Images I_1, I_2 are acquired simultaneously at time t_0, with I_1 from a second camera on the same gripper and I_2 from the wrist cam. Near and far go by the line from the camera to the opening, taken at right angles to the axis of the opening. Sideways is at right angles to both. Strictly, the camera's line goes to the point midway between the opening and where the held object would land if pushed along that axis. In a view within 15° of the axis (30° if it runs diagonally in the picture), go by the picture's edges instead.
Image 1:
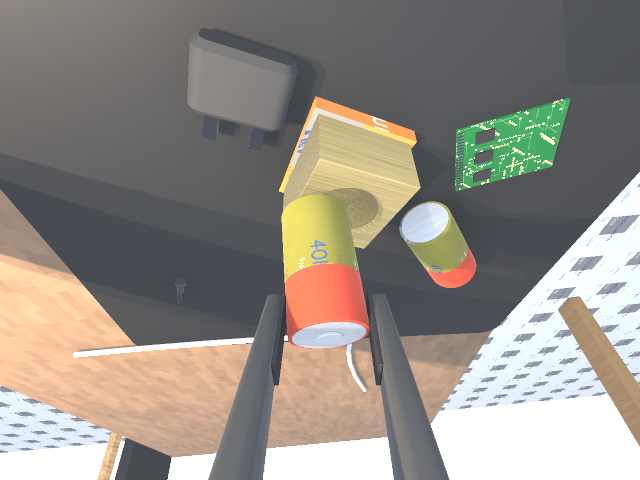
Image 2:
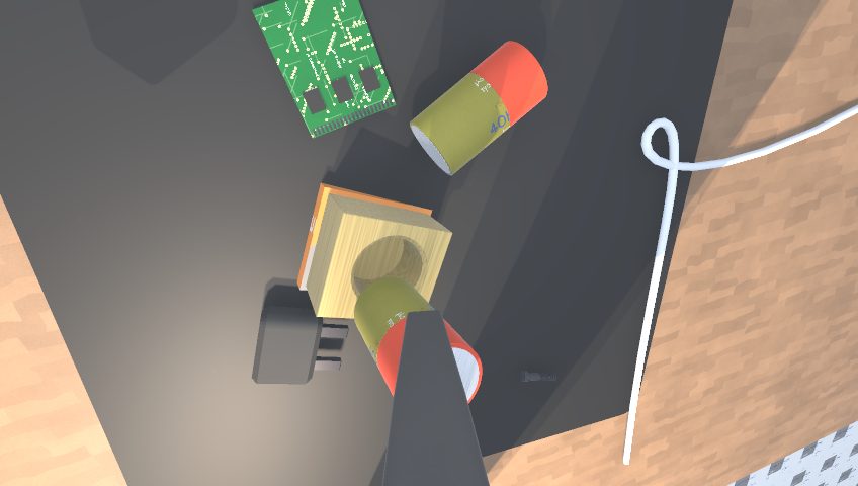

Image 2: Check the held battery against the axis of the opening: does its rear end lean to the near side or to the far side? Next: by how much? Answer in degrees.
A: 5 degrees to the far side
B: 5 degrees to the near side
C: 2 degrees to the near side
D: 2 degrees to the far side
B
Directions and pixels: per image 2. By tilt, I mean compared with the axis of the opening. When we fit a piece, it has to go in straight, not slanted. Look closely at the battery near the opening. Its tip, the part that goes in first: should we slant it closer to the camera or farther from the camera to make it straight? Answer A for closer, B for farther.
A
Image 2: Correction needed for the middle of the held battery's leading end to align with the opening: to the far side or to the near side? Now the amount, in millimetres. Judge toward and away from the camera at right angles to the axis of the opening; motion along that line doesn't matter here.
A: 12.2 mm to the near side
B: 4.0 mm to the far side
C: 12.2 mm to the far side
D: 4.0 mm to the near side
A
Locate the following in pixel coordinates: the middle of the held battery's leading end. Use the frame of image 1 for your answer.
[314, 216]
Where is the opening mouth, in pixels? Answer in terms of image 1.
[345, 213]
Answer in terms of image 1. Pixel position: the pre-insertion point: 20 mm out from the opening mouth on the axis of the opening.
[347, 246]
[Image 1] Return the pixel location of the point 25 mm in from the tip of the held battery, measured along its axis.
[319, 259]
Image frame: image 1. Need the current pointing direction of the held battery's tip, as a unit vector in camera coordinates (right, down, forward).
[-0.10, -0.82, 0.56]
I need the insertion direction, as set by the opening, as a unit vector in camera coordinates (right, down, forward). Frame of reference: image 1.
[-0.02, -0.83, 0.56]
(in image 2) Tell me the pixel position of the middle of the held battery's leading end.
[387, 308]
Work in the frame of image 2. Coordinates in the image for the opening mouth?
[390, 273]
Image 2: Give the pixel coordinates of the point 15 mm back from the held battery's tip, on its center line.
[397, 323]
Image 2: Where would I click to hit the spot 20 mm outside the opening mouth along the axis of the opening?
[406, 292]
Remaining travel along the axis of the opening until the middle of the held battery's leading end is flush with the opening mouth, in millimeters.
5.4 mm
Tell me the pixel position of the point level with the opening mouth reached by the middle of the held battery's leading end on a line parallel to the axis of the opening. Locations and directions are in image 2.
[383, 303]
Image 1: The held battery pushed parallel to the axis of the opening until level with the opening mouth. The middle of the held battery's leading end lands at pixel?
[314, 207]
